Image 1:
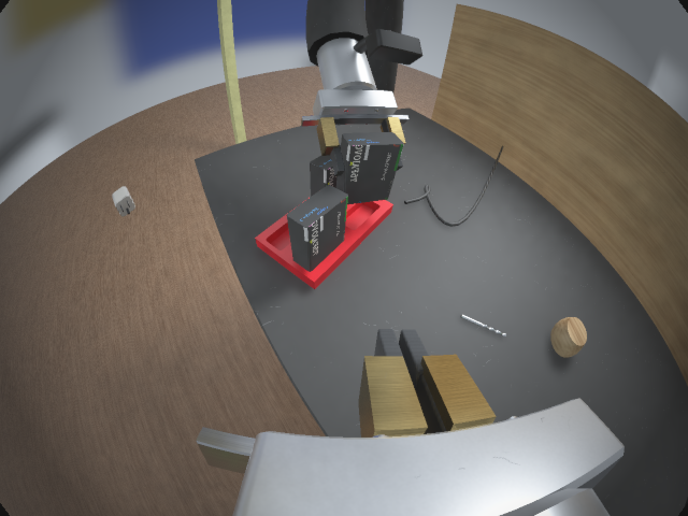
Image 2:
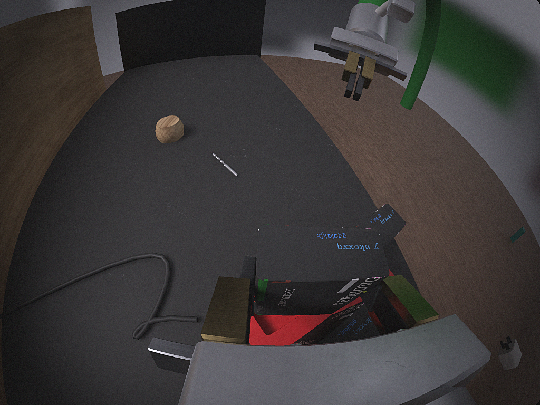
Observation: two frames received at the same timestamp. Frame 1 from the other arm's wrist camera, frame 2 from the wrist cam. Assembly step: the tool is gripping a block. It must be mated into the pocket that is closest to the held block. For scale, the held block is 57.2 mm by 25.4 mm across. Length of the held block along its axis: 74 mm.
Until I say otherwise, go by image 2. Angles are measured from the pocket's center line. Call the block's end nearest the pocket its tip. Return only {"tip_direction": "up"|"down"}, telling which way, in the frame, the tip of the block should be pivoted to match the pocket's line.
{"tip_direction": "up"}
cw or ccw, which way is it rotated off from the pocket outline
cw
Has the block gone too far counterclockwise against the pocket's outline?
No
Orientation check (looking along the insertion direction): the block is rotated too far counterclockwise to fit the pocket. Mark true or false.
False
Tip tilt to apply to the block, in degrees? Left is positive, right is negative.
+2°
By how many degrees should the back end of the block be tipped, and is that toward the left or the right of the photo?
2°, toward the right.
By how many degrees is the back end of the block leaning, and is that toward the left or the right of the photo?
2°, toward the left.
